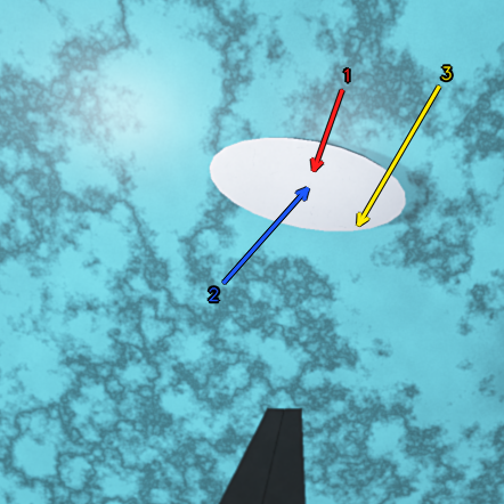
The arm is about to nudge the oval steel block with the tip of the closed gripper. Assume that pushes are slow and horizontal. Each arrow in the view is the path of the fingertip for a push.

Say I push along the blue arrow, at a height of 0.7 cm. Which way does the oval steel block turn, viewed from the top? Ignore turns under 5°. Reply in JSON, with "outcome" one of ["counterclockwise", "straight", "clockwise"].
{"outcome": "straight"}
